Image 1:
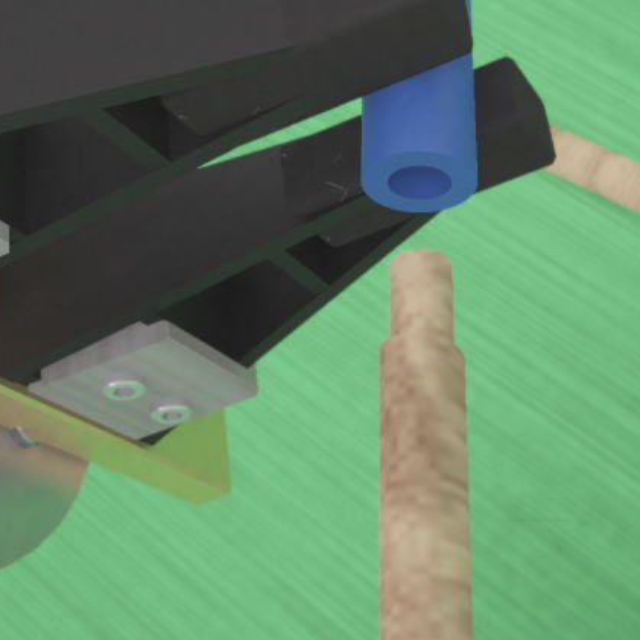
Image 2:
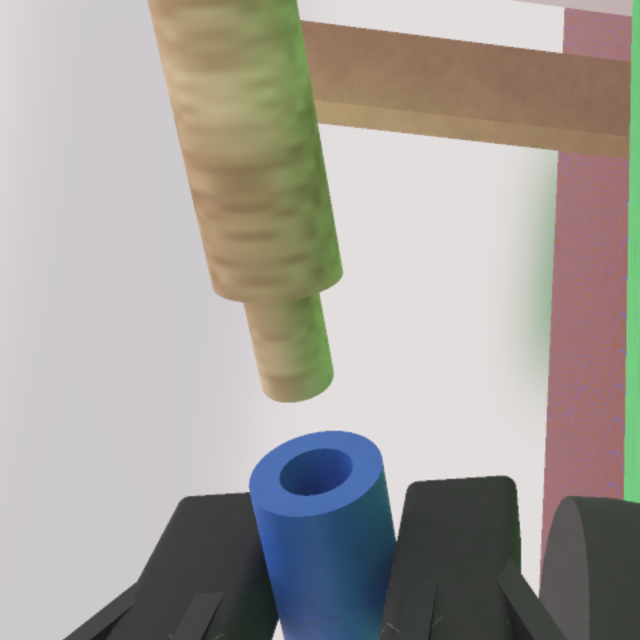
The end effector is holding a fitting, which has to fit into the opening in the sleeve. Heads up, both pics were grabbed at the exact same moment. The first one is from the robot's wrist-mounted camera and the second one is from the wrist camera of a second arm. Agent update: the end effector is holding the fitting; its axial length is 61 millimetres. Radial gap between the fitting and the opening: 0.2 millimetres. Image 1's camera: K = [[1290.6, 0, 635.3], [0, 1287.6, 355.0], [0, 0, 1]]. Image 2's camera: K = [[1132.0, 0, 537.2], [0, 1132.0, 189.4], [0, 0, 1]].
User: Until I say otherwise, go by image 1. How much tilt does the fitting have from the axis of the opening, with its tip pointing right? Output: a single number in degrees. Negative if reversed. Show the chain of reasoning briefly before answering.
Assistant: Tip at (421, 263)
30 mm back along its center line: (426, 611)
If it were straight, that would be at (426, 611)
The difference has a component of 0.0 px left
At about 13.37 px/mm, that's 0.0 / 13.37 = 0.0 mm
Its back end leans asin(0.0 / 30) = 0° that way
Answer: 0
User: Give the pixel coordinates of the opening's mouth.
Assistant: (419, 183)
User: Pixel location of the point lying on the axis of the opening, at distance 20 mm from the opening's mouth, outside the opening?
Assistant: (423, 392)
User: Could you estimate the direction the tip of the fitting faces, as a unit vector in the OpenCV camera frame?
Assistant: [-0.08, -0.91, 0.41]
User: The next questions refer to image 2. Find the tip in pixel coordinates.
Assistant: (298, 382)
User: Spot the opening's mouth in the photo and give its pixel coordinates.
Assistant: (316, 471)
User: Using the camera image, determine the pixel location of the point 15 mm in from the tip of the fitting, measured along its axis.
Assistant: (261, 196)
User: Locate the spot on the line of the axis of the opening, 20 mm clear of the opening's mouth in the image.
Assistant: (269, 236)
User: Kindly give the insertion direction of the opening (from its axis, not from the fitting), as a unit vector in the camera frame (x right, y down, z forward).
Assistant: [0.08, 0.91, 0.42]
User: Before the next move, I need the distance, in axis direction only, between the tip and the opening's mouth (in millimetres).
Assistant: 8.0
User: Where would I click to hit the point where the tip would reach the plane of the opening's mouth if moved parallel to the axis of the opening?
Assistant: (316, 471)
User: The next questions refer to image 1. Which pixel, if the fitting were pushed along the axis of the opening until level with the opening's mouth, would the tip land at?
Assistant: (419, 183)
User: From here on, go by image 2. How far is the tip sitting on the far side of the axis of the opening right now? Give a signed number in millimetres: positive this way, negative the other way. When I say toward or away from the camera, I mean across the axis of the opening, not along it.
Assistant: 0.0
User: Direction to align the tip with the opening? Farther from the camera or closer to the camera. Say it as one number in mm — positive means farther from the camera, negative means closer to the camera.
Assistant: 0.0
